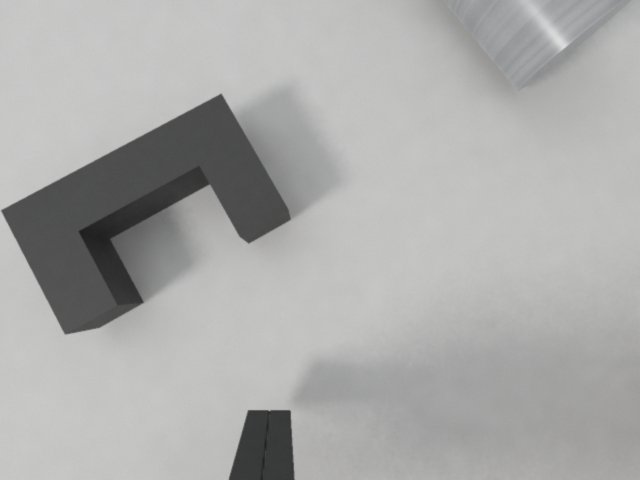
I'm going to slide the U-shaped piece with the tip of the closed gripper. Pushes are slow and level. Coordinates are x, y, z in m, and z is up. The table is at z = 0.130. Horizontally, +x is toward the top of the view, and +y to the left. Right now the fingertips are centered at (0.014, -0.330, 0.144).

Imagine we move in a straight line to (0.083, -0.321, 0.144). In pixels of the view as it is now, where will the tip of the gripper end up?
(242, 186)

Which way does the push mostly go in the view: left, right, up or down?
up

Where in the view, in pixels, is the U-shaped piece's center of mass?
(151, 204)

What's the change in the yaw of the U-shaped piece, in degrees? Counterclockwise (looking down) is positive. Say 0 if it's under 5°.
22
